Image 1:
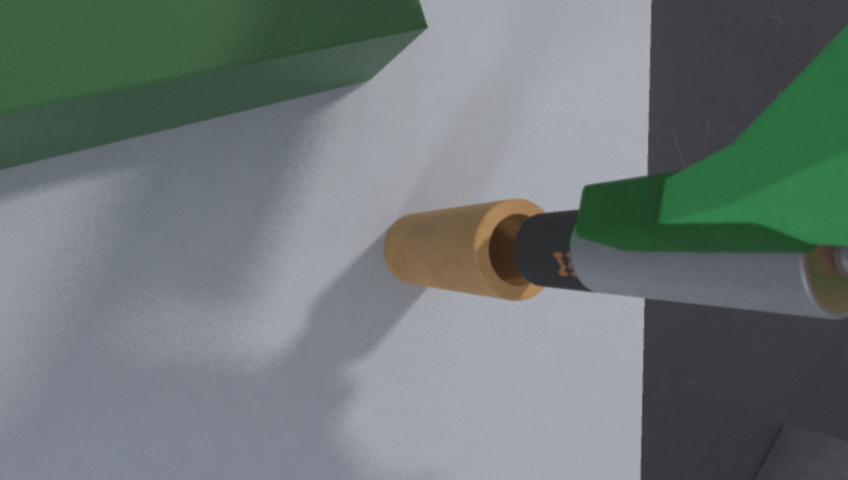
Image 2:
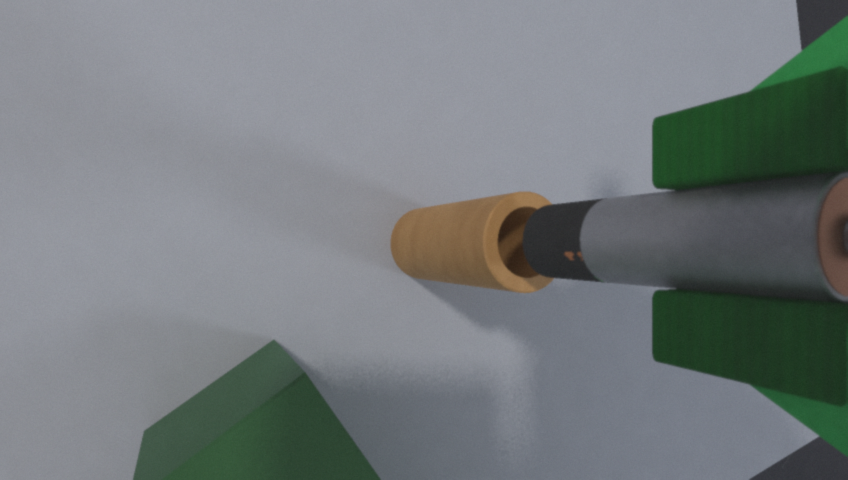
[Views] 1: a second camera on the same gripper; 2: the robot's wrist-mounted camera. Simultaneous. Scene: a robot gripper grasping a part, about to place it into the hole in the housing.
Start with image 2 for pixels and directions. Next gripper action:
It's lined up and straight, so guide it straight in.

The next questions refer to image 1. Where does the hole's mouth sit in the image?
(519, 249)

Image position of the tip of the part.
(543, 249)

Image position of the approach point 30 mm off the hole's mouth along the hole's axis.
(633, 250)

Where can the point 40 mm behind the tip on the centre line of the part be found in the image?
(748, 251)

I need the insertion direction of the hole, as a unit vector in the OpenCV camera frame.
[-0.43, 0.00, 0.90]

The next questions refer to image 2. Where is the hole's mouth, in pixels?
(527, 242)

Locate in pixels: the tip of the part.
(551, 241)

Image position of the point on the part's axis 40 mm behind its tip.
(758, 238)

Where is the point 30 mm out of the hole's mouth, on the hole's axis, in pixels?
(644, 240)

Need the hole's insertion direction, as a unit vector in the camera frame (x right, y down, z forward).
[-0.43, 0.00, 0.90]

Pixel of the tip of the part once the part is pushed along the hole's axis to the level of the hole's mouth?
(527, 241)

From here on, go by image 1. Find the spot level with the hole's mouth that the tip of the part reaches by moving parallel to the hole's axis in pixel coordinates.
(519, 249)
